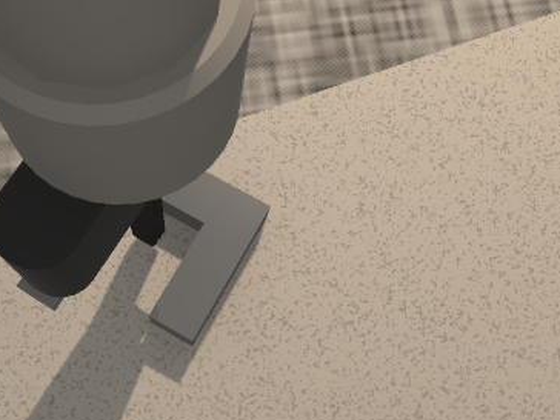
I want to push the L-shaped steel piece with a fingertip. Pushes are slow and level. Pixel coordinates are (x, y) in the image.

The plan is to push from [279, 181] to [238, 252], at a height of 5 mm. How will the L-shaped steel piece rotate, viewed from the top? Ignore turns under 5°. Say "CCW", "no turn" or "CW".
CW

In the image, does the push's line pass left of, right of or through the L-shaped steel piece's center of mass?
Right of it

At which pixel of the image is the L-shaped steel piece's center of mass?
[204, 244]
